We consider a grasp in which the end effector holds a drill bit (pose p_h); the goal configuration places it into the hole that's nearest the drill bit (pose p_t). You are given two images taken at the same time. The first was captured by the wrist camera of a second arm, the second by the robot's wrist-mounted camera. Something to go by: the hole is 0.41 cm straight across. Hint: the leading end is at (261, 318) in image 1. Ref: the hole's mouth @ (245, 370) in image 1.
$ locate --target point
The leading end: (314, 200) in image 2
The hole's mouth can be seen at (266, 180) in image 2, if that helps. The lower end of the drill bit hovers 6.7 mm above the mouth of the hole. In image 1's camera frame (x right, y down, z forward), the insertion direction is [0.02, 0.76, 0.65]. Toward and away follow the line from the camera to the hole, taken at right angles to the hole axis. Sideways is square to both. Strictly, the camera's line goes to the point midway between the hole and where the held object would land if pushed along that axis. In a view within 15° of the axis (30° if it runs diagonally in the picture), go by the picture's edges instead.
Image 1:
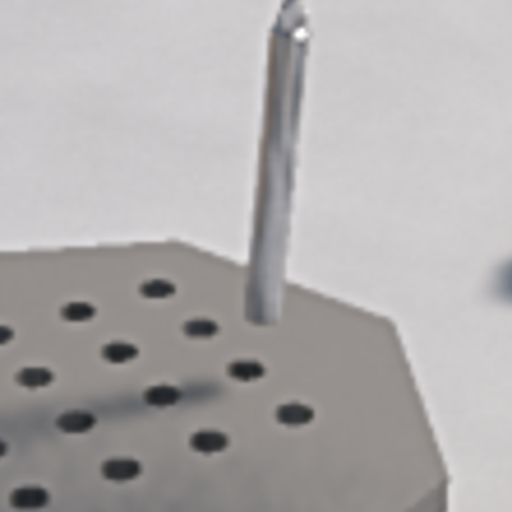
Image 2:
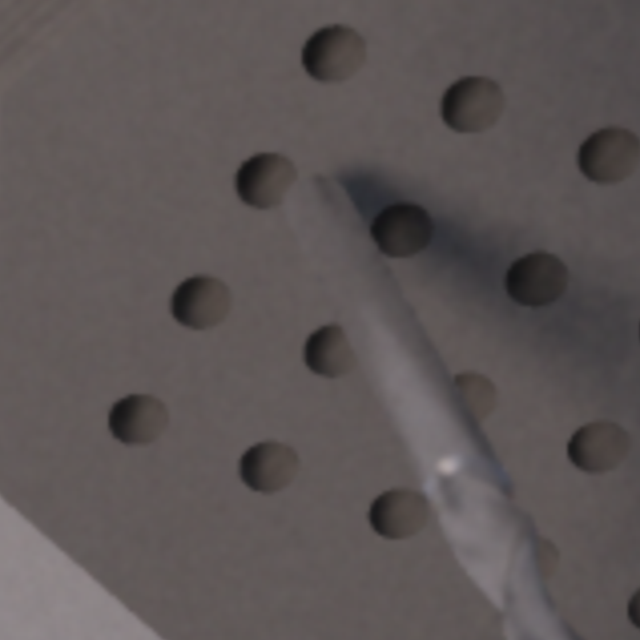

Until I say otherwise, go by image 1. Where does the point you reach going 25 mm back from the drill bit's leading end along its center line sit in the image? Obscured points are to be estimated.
(286, 65)

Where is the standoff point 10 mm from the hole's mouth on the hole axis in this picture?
(245, 281)

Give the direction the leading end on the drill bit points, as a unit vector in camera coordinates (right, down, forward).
[-0.07, 0.83, 0.56]

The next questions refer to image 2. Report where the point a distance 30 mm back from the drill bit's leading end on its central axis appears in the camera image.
(483, 515)

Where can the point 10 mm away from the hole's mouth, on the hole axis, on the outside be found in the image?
(330, 260)

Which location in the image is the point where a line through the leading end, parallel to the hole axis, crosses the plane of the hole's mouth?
(271, 150)

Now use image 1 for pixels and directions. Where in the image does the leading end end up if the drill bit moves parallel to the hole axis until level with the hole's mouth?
(261, 377)

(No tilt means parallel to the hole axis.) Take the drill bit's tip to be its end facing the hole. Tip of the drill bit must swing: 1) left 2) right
2

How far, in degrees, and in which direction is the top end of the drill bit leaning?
5° to the right

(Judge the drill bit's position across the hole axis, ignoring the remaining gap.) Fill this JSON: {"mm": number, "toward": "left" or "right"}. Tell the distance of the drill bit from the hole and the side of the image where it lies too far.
{"mm": 1.6, "toward": "right"}

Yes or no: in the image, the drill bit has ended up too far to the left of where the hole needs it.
No

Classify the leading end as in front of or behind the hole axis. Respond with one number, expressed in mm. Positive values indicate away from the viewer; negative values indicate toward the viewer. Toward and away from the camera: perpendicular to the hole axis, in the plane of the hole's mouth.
-1.5

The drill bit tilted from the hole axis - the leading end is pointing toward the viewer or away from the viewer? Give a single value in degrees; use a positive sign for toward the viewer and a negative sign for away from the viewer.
7

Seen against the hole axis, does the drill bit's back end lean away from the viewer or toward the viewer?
Away
